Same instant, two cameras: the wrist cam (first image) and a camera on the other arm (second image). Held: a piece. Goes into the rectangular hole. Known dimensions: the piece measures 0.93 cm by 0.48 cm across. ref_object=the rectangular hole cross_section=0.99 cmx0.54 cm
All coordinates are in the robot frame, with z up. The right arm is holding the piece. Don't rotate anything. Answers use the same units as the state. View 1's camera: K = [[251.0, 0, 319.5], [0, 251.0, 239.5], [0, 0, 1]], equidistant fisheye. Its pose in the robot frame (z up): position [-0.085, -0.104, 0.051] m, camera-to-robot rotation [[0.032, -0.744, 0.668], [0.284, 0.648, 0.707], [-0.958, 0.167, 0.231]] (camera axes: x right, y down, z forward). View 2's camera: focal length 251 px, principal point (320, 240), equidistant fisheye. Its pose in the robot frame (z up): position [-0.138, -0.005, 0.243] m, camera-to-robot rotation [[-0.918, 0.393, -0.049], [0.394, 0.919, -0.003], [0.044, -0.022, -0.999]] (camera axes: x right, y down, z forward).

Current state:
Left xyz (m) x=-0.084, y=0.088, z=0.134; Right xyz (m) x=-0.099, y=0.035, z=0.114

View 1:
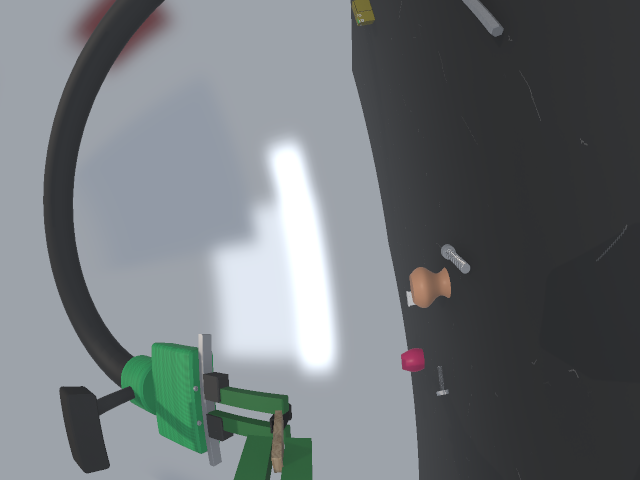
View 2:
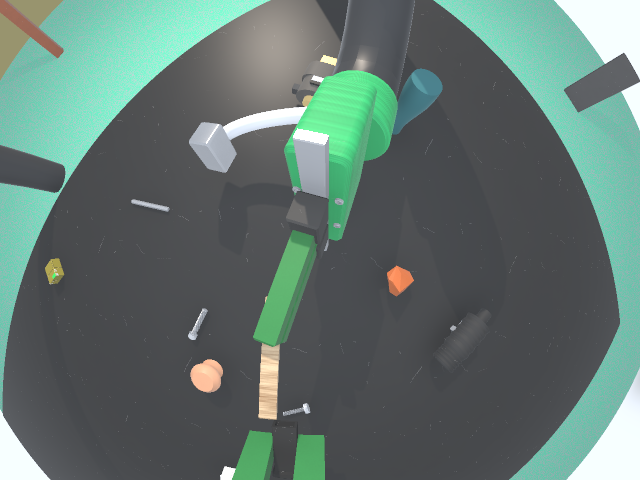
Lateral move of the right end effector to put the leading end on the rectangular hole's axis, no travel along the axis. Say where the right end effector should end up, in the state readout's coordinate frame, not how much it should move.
x=-0.108, y=0.038, z=0.118
